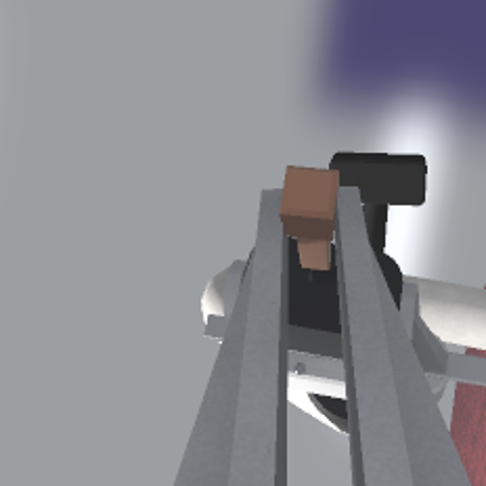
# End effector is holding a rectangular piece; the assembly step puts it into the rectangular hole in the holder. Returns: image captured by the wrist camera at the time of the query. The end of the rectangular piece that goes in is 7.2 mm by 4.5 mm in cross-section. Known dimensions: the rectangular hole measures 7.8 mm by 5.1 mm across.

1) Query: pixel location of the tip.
[316, 261]
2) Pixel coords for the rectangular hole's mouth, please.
[323, 274]
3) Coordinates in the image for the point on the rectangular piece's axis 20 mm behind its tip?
[313, 236]
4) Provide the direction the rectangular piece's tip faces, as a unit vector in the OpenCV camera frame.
[0.12, 0.36, 0.92]
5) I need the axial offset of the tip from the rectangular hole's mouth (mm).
23
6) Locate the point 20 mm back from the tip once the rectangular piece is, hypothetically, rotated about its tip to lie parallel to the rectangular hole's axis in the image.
[314, 235]
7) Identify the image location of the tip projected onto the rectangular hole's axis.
[321, 250]
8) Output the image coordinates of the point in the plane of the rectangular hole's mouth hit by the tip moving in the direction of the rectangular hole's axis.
[318, 284]
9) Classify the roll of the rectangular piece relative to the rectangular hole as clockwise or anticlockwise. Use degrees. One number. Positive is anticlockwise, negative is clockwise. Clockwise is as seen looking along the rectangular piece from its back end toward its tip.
2
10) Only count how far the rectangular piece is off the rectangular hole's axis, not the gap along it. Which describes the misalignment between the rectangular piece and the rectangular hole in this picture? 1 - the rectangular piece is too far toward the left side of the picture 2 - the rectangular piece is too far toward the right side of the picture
1
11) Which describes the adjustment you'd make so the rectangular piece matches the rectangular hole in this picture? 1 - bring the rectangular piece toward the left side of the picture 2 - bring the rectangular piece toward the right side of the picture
2
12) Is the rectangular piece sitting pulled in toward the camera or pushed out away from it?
Pulled in toward the camera, 3 mm.
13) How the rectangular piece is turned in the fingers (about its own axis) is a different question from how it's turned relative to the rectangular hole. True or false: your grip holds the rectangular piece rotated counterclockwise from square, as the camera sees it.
False
